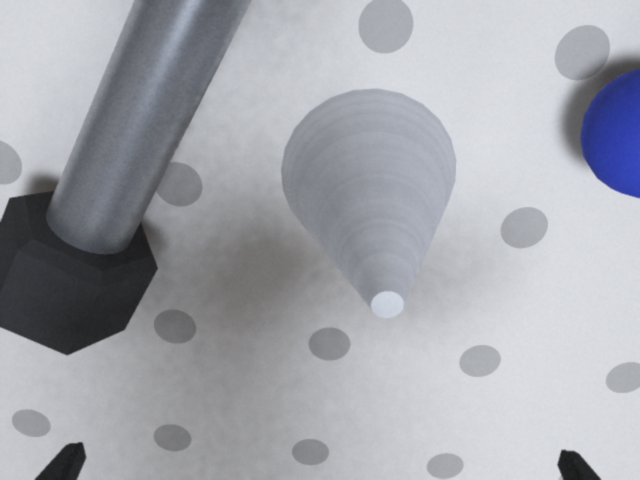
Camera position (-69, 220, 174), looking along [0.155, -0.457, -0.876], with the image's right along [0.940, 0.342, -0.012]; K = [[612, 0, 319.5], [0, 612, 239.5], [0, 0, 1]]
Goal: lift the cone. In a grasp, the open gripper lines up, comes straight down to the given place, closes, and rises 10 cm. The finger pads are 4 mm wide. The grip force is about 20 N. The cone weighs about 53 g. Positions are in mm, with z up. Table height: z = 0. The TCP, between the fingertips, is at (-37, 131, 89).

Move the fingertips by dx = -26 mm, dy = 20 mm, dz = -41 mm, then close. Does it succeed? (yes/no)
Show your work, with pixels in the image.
Open fingertips: (51, 227) and (449, 232)
Their height above the table: 48 mm
Way in: clear.
The fingers overlap it by 19 mm from their tips.
They only catch its edge, so the first finger pushes it aside.
Answer: no

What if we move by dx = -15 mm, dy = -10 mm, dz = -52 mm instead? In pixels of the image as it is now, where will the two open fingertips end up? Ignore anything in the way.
(91, 312) and (431, 316)

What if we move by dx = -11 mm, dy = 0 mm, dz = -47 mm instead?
(107, 299) and (464, 304)

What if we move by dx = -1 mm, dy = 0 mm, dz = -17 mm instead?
(105, 389) and (528, 395)

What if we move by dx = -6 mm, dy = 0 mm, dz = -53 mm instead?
(131, 291) and (474, 296)

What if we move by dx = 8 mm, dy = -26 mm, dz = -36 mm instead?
(144, 416) and (490, 422)
